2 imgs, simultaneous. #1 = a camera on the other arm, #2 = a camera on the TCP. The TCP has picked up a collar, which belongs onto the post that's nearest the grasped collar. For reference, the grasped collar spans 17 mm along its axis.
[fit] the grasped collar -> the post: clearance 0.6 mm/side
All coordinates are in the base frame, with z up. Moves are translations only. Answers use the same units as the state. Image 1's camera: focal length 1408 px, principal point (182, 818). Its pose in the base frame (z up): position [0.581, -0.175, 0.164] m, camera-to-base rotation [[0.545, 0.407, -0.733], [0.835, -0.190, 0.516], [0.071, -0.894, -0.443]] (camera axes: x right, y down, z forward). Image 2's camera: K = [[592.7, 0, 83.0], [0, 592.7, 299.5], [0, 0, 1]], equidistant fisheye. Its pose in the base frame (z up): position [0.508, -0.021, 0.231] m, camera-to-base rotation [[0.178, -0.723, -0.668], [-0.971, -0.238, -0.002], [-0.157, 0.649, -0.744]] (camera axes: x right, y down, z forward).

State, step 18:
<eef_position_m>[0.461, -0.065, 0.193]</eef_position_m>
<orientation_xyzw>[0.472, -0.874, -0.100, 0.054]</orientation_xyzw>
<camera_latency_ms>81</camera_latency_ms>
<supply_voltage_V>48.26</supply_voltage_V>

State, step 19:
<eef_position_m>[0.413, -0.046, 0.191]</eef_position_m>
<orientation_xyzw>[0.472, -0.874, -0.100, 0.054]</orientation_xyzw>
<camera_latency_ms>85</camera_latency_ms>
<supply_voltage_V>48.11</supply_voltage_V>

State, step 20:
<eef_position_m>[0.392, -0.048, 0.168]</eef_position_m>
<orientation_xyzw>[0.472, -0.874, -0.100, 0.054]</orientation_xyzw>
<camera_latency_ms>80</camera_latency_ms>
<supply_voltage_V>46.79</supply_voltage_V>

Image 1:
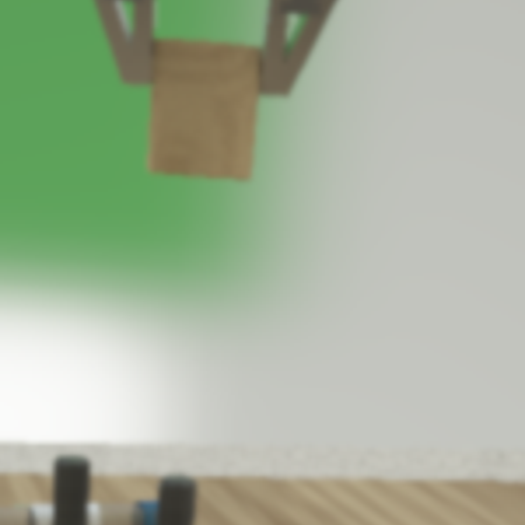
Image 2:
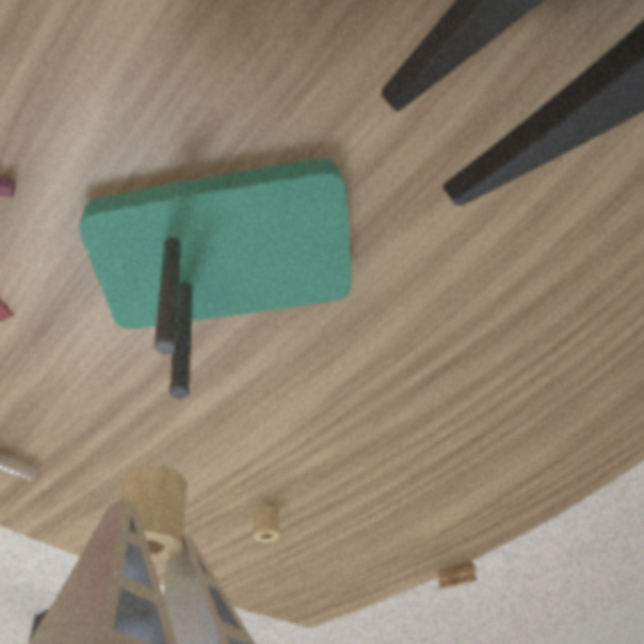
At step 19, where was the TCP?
[0.413, -0.046, 0.191]
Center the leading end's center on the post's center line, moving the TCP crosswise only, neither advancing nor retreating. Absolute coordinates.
[0.391, -0.048, 0.168]
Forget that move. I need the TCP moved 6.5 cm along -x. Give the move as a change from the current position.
[-0.065, 0.000, 0.000]
